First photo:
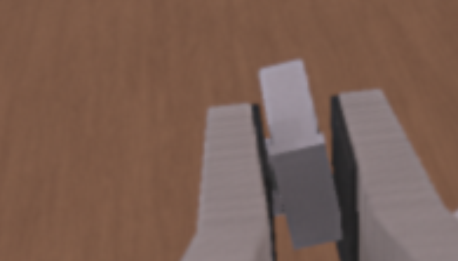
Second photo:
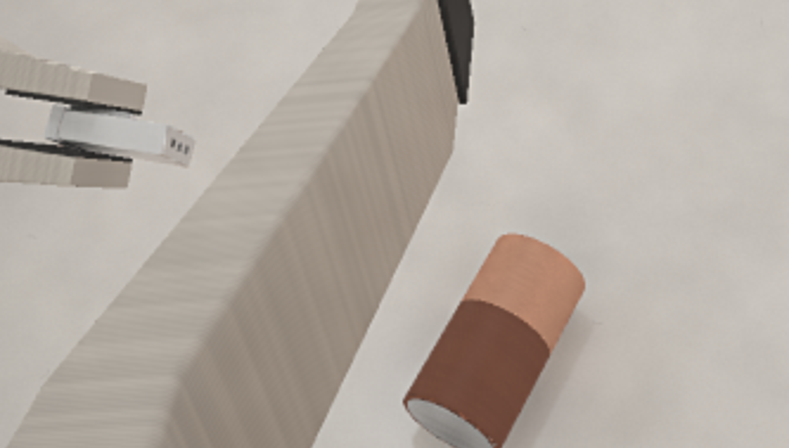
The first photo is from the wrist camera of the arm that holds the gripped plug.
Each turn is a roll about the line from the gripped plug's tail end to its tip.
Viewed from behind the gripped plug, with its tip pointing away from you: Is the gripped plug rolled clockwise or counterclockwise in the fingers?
Counterclockwise
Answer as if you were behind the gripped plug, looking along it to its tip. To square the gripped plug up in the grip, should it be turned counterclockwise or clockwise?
Clockwise
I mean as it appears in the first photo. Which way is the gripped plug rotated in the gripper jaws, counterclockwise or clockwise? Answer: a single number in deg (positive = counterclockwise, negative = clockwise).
9
